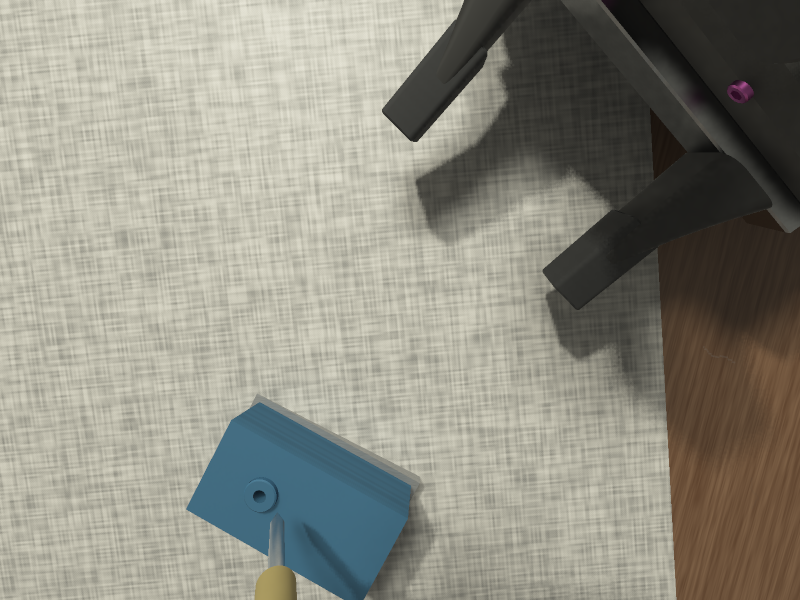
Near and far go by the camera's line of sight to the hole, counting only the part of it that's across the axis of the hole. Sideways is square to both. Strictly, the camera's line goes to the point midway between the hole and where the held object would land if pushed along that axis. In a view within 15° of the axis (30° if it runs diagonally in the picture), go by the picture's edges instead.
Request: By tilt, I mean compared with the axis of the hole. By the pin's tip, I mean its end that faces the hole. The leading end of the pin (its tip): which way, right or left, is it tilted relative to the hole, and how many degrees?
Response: Left, 16°
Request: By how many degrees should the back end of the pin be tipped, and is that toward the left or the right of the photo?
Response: 16°, toward the left.
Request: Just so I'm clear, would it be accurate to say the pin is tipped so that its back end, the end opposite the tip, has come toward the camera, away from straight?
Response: Yes
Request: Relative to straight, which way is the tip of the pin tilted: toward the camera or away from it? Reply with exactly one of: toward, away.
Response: away
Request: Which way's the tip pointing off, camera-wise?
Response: Away from the camera.
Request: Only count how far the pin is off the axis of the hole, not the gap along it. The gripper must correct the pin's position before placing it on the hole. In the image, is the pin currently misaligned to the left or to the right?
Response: To the right
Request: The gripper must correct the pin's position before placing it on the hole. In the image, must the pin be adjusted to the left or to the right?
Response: To the left
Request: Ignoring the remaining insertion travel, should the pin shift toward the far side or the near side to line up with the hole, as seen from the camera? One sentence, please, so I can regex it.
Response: It should shift toward the far side.
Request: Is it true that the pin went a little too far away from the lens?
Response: No
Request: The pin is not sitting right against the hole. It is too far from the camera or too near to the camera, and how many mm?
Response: Too near to the camera, by 6 mm.
